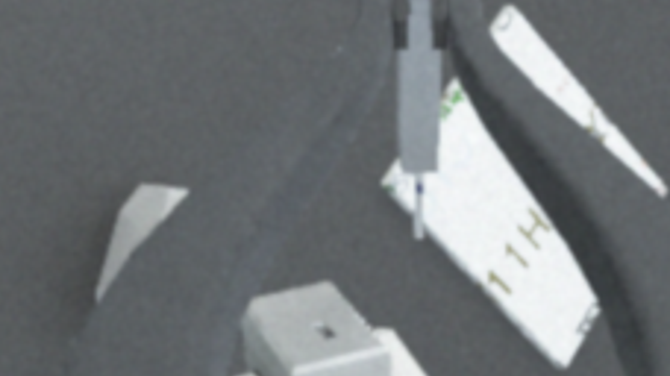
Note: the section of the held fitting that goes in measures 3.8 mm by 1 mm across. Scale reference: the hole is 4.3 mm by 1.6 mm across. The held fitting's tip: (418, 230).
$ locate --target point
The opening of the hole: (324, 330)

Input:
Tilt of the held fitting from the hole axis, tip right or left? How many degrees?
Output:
left, 2.8°
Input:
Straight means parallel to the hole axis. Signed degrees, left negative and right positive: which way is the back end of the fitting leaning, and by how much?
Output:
+2.8°
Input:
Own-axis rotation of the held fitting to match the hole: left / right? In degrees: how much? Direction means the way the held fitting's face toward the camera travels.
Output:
Unclear from this view: probably between 22.0° left and 25.0° right. A closer look or another angle would help.
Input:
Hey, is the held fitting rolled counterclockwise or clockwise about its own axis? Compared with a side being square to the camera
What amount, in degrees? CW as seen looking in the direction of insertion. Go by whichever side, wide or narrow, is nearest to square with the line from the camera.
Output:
Unclear from this view: somewhere between 29.0° clockwise and 18.0° counterclockwise. I'd look again from closer, or from another side.
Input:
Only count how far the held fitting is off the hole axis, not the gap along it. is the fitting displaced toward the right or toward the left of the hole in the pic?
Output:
toward the right
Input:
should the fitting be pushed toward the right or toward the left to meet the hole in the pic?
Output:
toward the left
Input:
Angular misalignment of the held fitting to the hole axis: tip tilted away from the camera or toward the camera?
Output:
away
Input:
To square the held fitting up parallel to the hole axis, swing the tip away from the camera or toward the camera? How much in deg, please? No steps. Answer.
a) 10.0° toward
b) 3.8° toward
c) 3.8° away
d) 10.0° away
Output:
a
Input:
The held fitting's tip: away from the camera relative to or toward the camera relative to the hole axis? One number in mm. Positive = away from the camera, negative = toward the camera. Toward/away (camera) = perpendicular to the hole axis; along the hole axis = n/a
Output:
2
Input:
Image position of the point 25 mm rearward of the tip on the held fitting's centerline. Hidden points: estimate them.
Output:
(419, 51)
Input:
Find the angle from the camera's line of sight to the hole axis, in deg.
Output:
64.2°
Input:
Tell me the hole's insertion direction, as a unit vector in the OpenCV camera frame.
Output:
[0.06, 0.98, 0.19]
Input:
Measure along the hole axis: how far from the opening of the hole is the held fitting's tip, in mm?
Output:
12 mm
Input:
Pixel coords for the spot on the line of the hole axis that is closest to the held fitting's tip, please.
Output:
(318, 244)
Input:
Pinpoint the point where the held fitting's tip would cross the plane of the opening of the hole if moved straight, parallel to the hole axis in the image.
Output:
(423, 315)
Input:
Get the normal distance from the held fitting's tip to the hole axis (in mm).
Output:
13 mm
